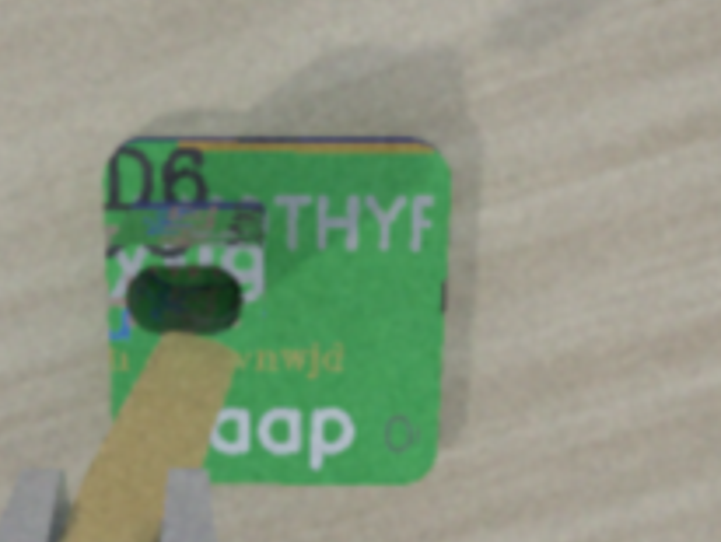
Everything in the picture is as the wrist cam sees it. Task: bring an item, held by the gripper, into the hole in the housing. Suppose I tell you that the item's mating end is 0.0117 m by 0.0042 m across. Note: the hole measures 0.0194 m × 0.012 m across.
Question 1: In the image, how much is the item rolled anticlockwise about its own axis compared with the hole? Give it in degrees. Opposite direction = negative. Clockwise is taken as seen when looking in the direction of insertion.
-14.7

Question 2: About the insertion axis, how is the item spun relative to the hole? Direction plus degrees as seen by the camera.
CW 14.7°

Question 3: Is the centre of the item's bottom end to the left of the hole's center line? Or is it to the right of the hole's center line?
Right

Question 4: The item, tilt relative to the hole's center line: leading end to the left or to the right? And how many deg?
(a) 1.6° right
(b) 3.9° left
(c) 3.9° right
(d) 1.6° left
c

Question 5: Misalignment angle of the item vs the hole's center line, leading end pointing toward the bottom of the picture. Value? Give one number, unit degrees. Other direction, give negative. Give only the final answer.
+0.2

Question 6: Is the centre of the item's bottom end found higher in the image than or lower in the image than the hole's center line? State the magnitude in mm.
Lower, 1.7 mm

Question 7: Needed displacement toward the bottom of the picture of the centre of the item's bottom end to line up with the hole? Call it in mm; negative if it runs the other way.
-1.7

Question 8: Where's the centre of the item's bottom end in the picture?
(201, 345)

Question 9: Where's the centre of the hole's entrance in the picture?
(184, 300)

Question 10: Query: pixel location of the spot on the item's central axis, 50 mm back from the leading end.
(146, 468)

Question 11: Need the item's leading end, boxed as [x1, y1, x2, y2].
[178, 333, 224, 357]

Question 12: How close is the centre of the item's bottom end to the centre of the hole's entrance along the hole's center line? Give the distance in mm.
Hard to tell from nearly end-on: about 3 to 25 mm. A look from the side would help.

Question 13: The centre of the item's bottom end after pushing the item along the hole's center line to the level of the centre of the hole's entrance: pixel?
(208, 310)

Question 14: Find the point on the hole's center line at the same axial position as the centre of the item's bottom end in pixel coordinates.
(175, 334)

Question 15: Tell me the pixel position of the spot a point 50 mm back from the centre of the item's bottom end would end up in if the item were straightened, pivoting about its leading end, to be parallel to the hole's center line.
(176, 470)
